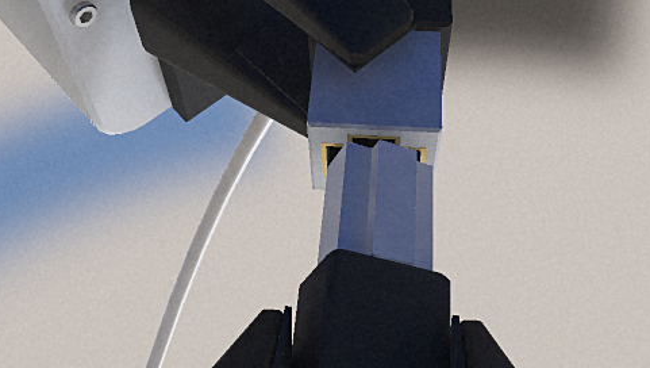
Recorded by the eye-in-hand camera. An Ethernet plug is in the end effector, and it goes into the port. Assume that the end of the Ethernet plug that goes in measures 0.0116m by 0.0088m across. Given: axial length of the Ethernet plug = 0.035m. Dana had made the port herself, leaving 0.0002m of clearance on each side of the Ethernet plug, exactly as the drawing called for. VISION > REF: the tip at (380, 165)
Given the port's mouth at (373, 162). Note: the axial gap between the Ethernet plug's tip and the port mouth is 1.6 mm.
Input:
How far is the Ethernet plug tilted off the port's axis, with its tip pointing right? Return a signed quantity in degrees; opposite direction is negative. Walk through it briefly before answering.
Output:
Tip at (380, 165)
20 mm back along its center line: (371, 323)
If it were straight, that would be at (373, 323)
The difference has a component of 2.2 px left
At about 9.19 px/mm, that's 2.2 / 9.19 = 0.2 mm
Its rear end leans asin(0.2 / 20) = 1° that way, so its tip points right
So: 1
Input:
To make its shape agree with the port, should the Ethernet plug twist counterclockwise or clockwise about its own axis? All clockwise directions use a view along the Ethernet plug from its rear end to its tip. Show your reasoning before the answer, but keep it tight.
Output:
Across its tip, its midline runs from (337, 153) to (421, 176)
Matched to the port, that would run from (334, 162) to (426, 167)
So it's rolled about 22° clockwise
So: Counterclockwise
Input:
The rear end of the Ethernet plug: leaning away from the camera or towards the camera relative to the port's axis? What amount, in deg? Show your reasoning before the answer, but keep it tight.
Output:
Tip at (380, 165)
20 mm back along its center line: (371, 323)
If it were straight, that would be at (373, 323)
The difference has a component of 0.2 px towards the camera
At about 3.45 px/mm, that's 0.2 / 3.45 = 0.1 mm
Its rear end leans asin(0.1 / 20) = 0° that way
So: 0°
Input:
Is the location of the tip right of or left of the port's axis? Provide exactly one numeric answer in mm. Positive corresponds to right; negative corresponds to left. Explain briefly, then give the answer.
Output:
Tip at (380, 165), port at (373, 162)
Gap along the axis ≈ 1.6 mm
Pushed straight in, it lands at (380, 154)
Its miss has a component of 7.0 px right
Scale that way ≈ 7.82 px/mm
Offset = 7.0 / 7.82 = 0.9 mm
So: 0.9
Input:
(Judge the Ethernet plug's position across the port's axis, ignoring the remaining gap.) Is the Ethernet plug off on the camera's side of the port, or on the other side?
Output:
the camera's side
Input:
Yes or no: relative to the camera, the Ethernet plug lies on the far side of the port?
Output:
No
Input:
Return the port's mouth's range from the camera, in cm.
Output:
10.1 cm
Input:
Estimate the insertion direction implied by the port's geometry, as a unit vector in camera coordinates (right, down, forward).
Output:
[0.05, -0.76, 0.65]
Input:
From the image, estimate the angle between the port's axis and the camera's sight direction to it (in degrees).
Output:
58°
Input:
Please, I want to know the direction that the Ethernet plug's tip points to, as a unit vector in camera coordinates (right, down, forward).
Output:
[0.06, -0.76, 0.65]
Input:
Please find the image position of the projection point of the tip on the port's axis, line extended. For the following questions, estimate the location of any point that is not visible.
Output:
(372, 173)
